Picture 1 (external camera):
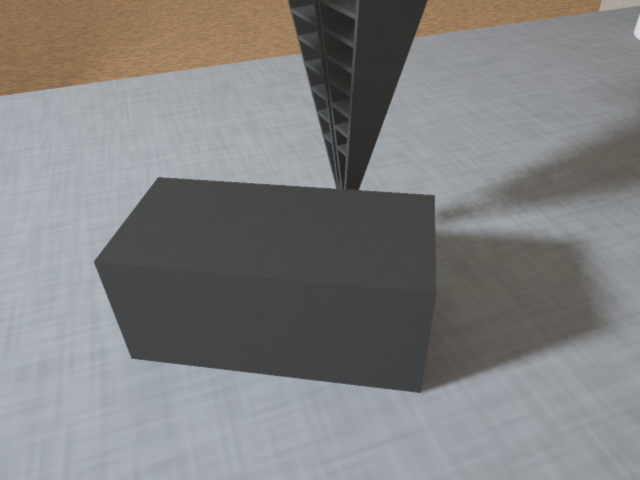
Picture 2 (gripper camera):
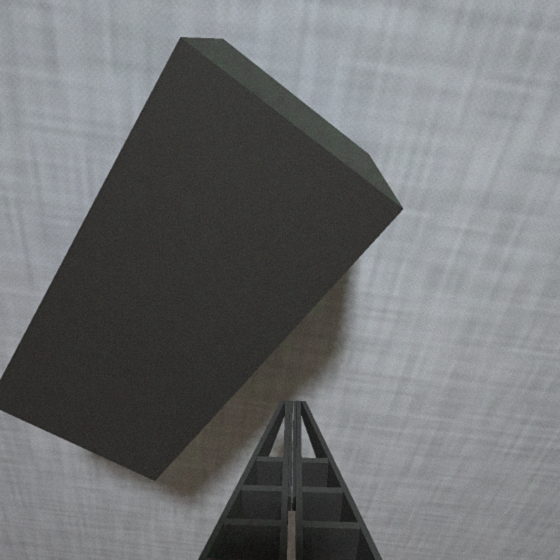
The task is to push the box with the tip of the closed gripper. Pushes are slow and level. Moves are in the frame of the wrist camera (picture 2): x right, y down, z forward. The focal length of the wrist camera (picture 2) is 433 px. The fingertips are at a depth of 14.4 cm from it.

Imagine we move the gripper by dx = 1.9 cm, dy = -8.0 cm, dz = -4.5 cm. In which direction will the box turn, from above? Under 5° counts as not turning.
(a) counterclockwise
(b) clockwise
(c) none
a
